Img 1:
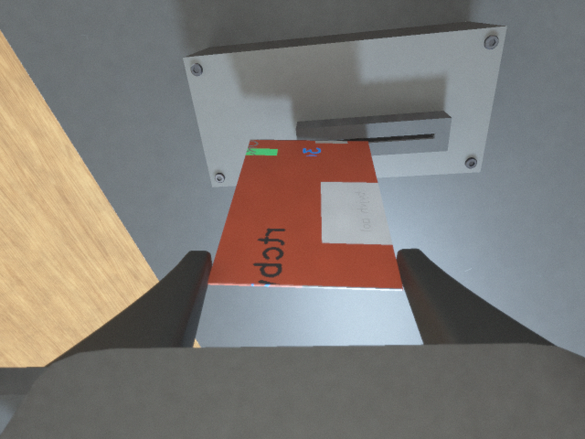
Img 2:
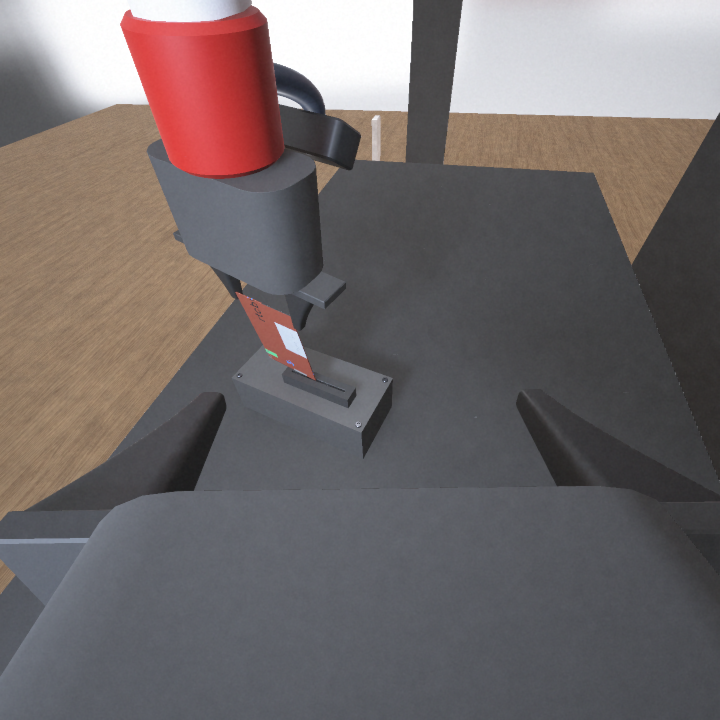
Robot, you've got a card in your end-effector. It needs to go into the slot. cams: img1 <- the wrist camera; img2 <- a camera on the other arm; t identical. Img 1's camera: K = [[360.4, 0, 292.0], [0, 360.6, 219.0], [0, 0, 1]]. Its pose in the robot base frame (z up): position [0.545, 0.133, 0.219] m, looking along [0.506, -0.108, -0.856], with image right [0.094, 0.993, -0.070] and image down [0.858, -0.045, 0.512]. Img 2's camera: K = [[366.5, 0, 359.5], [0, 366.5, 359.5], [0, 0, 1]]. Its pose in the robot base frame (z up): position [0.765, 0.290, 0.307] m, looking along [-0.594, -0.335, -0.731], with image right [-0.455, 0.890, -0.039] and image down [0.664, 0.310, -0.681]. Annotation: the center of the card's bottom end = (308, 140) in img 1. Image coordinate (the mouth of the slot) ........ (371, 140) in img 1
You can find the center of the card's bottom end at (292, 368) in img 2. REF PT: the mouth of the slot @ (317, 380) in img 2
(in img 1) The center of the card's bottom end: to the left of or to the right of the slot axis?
left
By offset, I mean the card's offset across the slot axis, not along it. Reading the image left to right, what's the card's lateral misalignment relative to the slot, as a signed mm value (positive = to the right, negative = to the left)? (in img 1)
-28.3 mm
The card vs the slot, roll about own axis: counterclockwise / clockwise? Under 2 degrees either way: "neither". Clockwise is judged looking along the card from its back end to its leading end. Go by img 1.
clockwise
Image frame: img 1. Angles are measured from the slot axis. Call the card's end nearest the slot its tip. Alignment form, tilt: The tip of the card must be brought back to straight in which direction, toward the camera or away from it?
The tip must be brought back 8.8° away from the camera.
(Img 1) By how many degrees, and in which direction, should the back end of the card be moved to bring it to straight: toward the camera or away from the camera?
8.8°, toward the camera
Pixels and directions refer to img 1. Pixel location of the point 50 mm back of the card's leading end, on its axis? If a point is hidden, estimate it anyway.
(306, 207)
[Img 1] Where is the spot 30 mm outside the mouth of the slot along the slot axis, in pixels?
(381, 165)
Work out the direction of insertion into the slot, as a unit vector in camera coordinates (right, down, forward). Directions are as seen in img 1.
[0.07, -0.51, 0.86]
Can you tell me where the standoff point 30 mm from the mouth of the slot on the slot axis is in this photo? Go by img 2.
(313, 357)
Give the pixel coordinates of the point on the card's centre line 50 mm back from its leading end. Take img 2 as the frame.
(276, 334)
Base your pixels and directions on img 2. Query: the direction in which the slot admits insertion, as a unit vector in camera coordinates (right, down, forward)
[0.04, 0.68, 0.73]
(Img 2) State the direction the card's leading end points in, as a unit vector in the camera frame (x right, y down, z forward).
[0.10, 0.57, 0.82]
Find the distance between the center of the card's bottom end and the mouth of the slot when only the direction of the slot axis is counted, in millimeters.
0.7 mm
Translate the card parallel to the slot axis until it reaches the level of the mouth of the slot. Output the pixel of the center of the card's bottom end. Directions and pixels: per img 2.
(292, 369)
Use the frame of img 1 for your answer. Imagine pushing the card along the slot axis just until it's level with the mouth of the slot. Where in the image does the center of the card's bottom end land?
(308, 140)
